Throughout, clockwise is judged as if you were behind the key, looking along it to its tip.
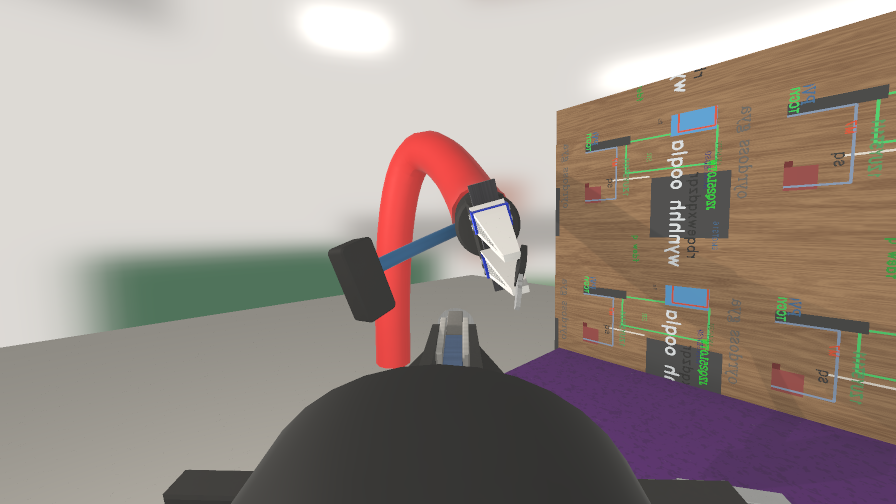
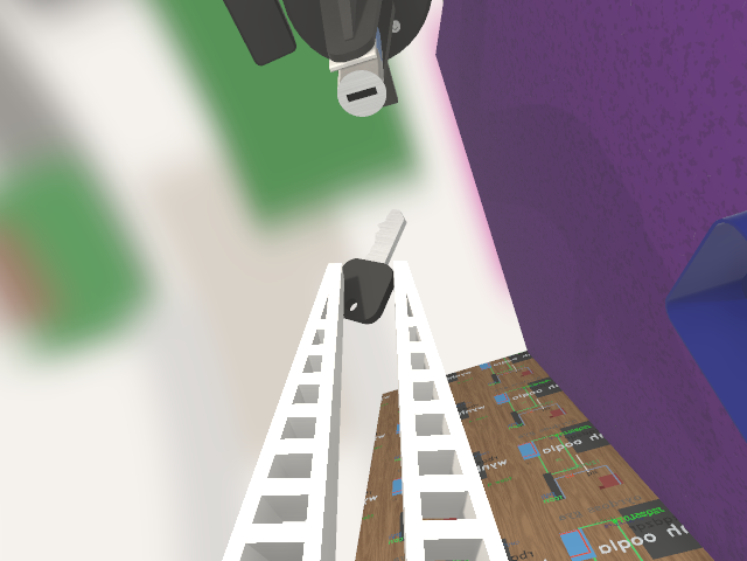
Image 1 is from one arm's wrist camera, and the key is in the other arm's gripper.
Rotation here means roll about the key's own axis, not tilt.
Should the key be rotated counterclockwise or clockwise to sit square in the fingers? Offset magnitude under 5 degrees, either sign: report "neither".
clockwise

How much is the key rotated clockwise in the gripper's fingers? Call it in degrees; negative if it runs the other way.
-26
